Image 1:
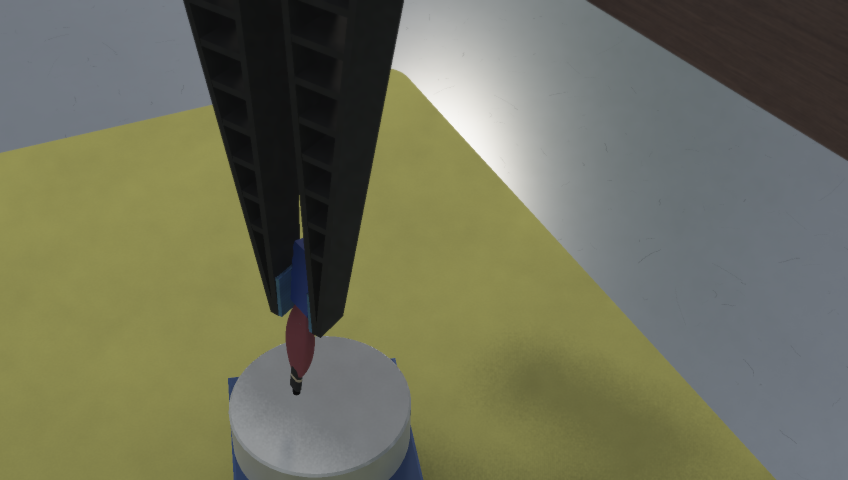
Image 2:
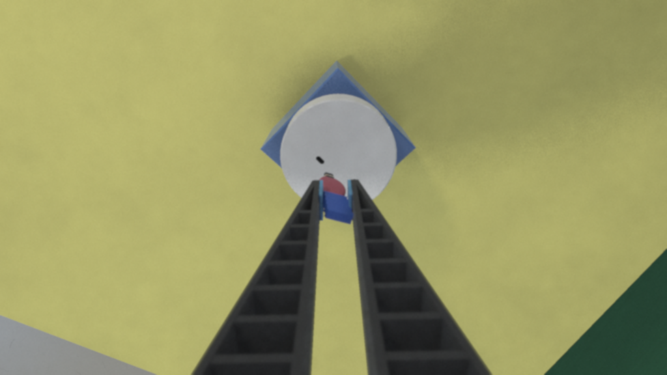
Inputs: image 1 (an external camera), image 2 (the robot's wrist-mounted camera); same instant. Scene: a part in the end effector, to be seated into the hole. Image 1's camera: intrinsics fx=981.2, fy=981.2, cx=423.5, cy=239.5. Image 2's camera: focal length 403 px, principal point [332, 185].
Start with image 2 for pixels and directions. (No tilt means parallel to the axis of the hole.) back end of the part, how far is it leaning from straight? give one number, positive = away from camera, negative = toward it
-5°
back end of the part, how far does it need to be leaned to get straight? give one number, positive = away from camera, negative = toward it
+5°
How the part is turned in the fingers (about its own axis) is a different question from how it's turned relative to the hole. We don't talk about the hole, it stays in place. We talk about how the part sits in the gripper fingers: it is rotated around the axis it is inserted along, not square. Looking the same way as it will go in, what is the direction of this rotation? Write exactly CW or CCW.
CW
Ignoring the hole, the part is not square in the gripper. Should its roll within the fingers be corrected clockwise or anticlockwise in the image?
Anticlockwise
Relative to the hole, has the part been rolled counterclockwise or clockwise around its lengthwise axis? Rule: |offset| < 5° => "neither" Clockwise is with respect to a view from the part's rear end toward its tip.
counterclockwise
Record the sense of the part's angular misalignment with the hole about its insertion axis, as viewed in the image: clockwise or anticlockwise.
anticlockwise
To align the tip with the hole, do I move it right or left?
left
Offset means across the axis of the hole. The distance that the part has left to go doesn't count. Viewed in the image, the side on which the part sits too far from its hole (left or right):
Right
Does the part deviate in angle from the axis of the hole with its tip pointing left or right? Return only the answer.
left
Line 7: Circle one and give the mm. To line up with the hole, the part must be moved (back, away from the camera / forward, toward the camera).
Forward, toward the camera, 4.3 mm
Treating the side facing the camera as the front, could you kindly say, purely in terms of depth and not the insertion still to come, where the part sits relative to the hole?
Behind it
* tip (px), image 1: [295, 386]
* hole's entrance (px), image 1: [296, 389]
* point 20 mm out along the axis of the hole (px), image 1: [292, 344]
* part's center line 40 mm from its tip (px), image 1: [304, 287]
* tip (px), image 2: [328, 174]
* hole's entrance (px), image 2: [320, 160]
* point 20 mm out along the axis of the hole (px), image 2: [318, 174]
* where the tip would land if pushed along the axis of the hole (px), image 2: [328, 169]
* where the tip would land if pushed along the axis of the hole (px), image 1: [296, 404]
